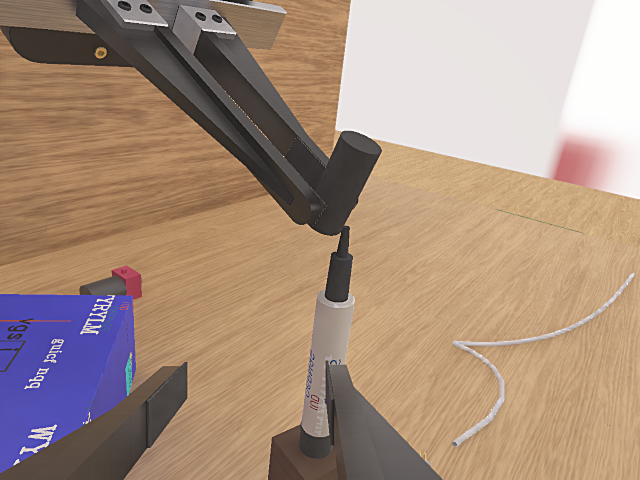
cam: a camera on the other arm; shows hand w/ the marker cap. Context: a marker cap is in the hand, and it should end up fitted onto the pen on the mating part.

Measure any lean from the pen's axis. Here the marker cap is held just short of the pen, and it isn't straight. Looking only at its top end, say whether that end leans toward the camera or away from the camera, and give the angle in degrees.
Toward the camera, 11.5°

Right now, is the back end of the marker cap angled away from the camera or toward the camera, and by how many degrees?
Toward the camera, 11.5 degrees

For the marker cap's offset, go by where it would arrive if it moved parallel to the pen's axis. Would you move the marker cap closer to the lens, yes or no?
No

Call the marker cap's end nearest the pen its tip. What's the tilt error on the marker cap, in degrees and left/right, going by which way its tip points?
16.2° left
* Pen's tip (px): (346, 226)
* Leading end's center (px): (322, 223)
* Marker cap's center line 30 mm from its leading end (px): (361, 142)
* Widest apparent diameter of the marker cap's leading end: 40 px
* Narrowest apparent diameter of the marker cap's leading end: 20 px
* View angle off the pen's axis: 69.8 deg
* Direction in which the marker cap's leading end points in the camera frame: [-0.37, 0.76, 0.54]
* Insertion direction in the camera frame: [-0.11, 0.92, 0.38]
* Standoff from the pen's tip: 0.22 cm
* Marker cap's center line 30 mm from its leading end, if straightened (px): (334, 129)
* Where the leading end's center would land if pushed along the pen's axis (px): (322, 229)
